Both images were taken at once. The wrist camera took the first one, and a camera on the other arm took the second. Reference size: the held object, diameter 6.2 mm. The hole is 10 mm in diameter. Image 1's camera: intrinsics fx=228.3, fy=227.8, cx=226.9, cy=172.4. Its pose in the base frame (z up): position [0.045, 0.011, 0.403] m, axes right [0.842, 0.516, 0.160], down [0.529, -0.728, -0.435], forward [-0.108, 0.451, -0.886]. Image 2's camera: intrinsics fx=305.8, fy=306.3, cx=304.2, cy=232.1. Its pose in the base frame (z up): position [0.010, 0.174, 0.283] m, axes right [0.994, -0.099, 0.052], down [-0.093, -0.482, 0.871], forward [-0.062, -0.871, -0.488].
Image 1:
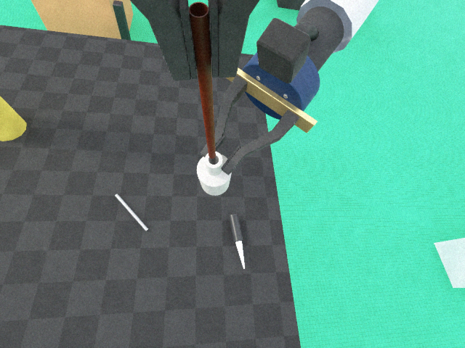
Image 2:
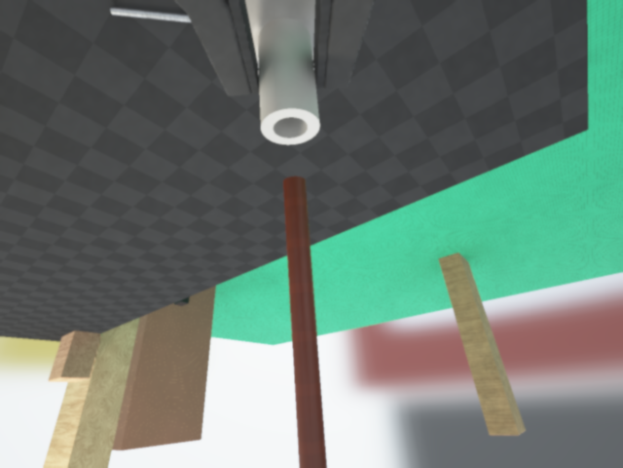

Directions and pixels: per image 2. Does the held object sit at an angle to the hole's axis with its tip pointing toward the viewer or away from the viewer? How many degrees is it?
0°

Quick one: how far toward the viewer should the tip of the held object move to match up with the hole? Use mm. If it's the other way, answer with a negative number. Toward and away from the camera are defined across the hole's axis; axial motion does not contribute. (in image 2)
1.6

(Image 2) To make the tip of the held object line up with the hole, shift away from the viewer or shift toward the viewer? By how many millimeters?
1.6 mm toward

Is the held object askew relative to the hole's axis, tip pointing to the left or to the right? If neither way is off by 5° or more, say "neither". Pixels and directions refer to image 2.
neither

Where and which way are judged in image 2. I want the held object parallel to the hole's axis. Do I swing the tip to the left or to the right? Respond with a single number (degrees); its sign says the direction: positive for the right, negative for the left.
0
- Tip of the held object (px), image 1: [212, 155]
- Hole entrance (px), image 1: [213, 159]
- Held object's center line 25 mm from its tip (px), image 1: [211, 144]
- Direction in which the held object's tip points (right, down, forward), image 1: [-0.03, 0.26, 0.97]
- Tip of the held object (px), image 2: [294, 181]
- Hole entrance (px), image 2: [290, 128]
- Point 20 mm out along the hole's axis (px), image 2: [294, 192]
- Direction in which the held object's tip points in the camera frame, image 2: [-0.07, -0.96, 0.27]
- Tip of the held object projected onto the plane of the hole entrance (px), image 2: [290, 131]
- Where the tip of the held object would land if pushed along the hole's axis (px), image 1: [212, 160]

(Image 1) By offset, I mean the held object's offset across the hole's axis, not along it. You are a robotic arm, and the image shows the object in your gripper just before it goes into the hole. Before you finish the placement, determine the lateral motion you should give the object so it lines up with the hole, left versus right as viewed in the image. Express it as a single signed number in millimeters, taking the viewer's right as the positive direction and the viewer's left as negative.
+1.1 mm

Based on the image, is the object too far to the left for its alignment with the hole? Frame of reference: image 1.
Yes
